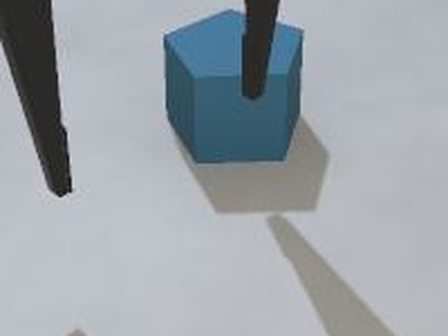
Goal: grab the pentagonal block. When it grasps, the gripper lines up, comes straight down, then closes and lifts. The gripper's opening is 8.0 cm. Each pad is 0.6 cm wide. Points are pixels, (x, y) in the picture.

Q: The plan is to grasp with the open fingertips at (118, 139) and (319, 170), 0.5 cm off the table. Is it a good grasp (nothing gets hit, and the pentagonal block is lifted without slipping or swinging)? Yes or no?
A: No
